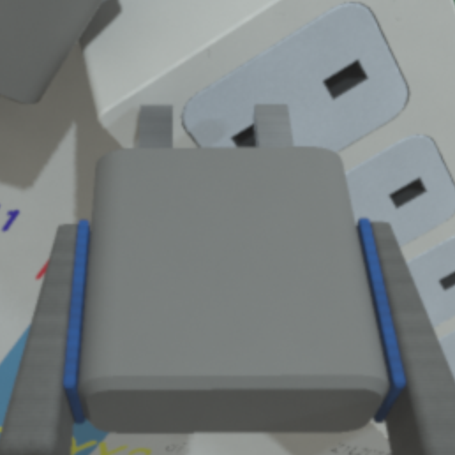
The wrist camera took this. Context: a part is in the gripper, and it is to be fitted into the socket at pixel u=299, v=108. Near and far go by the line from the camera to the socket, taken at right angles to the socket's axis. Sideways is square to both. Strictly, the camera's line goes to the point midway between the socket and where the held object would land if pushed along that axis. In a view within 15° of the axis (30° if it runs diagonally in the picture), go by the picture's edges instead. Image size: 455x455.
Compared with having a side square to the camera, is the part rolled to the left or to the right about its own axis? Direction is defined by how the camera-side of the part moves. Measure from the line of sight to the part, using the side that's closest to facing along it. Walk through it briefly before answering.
Across its tip, its midline runs from (140, 110) to (286, 108)
Square to the camera, that would run from (140, 114) to (286, 105)
So it's rolled about 4° to the right
So: Right

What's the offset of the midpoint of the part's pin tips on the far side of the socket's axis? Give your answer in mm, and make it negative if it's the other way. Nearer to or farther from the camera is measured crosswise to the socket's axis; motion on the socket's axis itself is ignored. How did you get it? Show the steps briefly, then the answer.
Tip at (213, 109), socket at (299, 108)
Gap along the axis ≈ 3.4 mm
Pushed straight in, it lands at (208, 99)
Its miss has a component of 50.7 px nearer to the camera
Scale that way ≈ 3.77 px/mm
Offset = 50.7 / 3.77 = 13.4 mm
So: -13.4

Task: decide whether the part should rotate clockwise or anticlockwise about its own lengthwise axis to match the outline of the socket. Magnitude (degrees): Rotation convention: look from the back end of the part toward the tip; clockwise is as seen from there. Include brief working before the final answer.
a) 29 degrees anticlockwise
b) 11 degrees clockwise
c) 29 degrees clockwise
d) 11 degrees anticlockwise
Across its tip, its midline runs from (140, 110) to (286, 108)
Matched to the socket, that would run from (150, 133) to (280, 84)
So it's rolled about 29° clockwise
So: a

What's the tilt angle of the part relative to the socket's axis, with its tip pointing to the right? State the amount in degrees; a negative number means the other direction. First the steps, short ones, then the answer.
Tip at (213, 109)
50 mm back along its center line: (228, 358)
If it were straight, that would be at (308, 313)
The difference has a component of 96.2 px to the left
At about 6.87 px/mm, that's 96.2 / 6.87 = 14.0 mm
Its back end leans asin(14.0 / 50) = 16° that way, so its tip points to the right
So: +16

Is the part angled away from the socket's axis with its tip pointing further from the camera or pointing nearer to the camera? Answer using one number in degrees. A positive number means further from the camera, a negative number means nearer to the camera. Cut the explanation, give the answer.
-5

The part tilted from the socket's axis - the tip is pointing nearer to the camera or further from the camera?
Nearer

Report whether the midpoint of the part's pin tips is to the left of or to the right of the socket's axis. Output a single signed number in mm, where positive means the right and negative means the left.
-15.1

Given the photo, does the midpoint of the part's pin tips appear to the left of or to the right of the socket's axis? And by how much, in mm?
15.1 mm left

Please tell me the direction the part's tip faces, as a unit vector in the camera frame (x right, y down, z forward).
[0.00, -0.74, 0.67]
